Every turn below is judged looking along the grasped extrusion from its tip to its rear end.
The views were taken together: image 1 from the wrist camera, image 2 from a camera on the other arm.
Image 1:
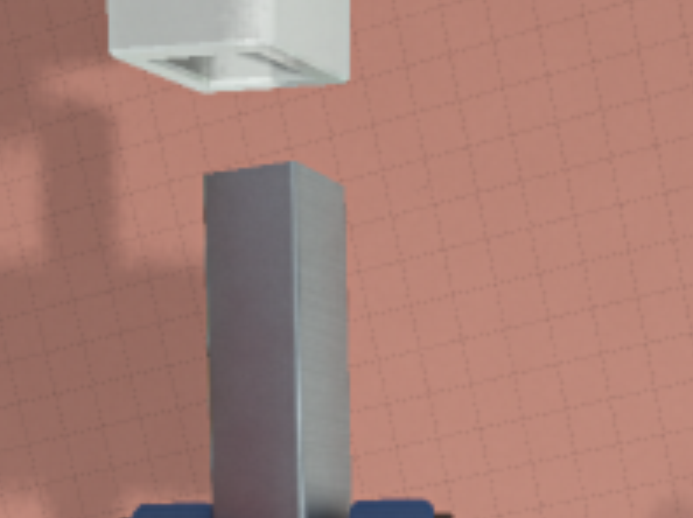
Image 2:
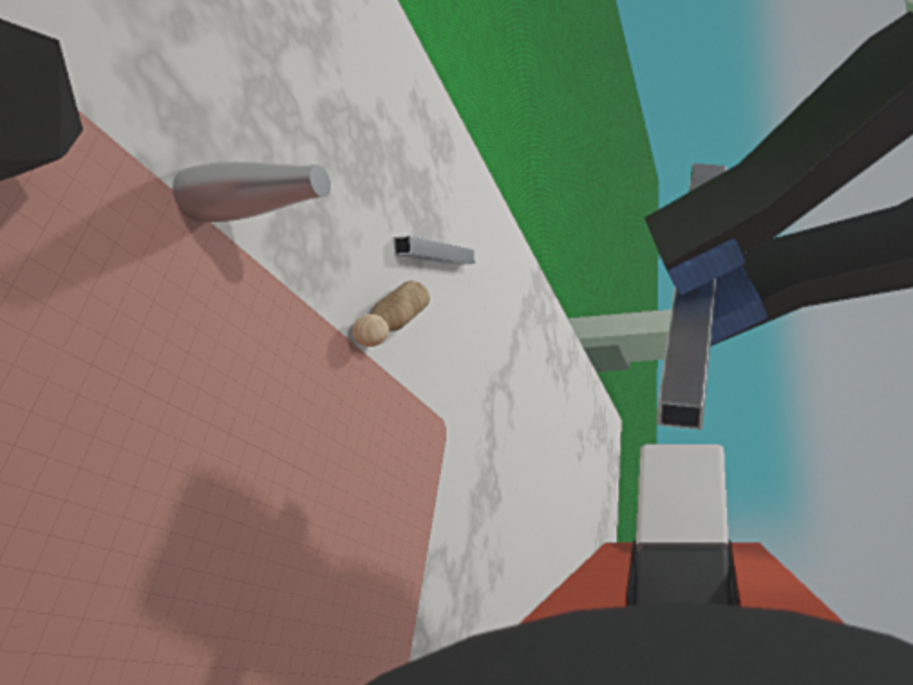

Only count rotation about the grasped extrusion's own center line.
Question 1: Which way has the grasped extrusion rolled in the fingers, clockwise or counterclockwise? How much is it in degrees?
Clockwise, 22.6°
